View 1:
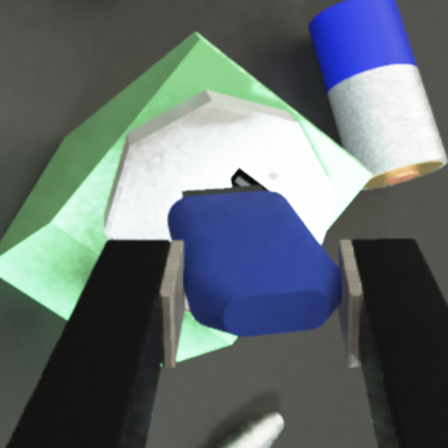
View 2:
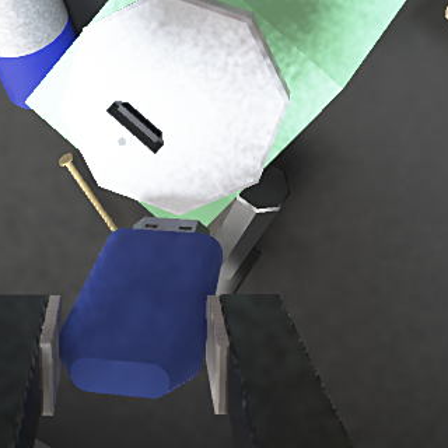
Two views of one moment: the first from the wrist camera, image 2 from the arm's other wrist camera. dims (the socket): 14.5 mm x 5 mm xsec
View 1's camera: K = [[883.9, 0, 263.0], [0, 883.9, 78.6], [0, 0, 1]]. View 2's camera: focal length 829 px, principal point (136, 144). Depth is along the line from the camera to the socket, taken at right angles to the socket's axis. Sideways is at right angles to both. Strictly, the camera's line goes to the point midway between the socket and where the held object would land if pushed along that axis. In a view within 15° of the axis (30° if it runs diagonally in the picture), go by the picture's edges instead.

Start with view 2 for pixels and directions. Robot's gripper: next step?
Swing the gripped HDMI plug's tail end 3 deg toward the camera, pivoting on its tip. Turn it 40 deg clockwise, as seen from its tail end. Move the gripped HDMI plug 16.0 mm left and 4.5 mm toward the camera. Then guide it straight in.
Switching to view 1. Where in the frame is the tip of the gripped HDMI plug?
(221, 199)
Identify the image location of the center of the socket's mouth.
(257, 194)
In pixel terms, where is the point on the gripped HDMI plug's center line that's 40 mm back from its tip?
(265, 290)
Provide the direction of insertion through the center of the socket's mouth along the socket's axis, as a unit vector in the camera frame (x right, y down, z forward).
[-0.19, -0.21, 0.96]
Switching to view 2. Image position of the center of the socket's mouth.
(137, 124)
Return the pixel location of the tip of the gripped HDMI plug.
(171, 228)
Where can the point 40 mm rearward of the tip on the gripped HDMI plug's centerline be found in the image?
(130, 347)
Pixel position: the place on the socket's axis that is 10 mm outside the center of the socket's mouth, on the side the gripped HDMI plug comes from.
(128, 136)
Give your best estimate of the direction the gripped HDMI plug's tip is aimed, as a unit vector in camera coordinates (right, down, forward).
[0.18, -0.32, 0.93]
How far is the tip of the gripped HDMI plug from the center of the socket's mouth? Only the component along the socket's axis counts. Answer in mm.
31.4 mm
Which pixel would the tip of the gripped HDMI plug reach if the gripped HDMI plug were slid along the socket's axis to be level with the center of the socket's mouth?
(192, 176)
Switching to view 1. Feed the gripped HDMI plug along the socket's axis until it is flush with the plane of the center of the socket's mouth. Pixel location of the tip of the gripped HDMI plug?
(199, 147)
